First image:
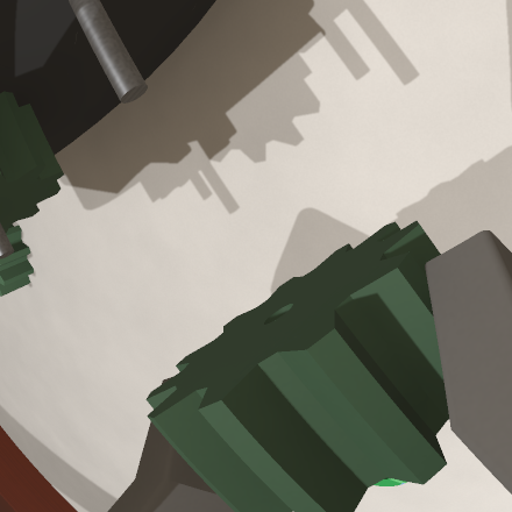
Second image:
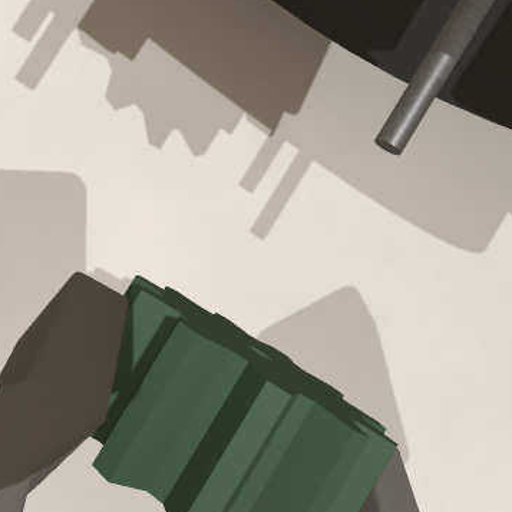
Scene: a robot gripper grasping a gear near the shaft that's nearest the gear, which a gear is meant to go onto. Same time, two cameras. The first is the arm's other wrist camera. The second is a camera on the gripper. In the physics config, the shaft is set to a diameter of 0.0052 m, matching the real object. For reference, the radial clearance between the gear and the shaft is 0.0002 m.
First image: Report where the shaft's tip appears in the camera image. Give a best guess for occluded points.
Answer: (134, 94)

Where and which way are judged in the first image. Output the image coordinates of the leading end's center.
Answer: (278, 313)

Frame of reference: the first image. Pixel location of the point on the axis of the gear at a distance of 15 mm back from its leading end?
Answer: (333, 383)

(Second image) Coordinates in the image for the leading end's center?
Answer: (262, 353)

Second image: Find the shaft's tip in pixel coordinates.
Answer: (387, 147)

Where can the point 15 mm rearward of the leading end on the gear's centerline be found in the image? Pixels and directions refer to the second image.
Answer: (216, 428)

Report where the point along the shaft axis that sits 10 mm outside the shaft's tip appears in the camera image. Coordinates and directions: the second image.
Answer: (358, 194)

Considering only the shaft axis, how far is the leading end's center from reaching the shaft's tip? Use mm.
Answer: 42.6 mm

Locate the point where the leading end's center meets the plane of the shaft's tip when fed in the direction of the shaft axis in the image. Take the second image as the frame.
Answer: (387, 147)

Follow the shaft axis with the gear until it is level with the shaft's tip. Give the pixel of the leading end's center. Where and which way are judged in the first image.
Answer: (134, 94)
